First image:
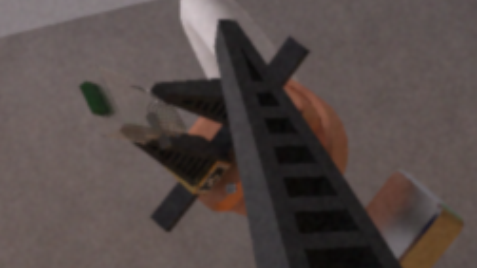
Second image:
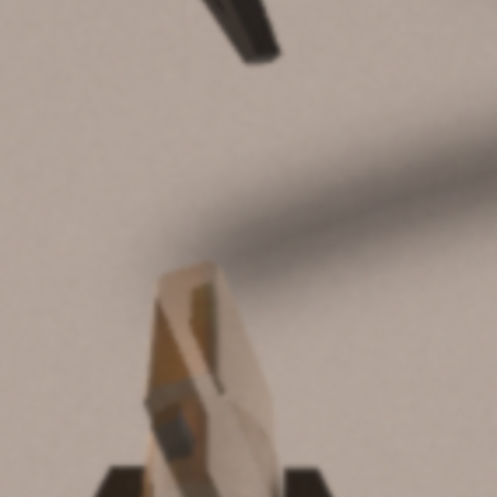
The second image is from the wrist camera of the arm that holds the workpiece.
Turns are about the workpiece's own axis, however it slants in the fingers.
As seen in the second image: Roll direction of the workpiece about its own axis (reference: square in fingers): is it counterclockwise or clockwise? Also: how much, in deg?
20° counterclockwise
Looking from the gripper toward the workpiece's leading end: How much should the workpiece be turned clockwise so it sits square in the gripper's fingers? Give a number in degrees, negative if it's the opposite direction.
+20
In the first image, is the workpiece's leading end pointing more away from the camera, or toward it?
Toward
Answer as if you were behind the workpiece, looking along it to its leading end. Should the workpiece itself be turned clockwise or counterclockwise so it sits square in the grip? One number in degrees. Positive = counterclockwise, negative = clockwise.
-20
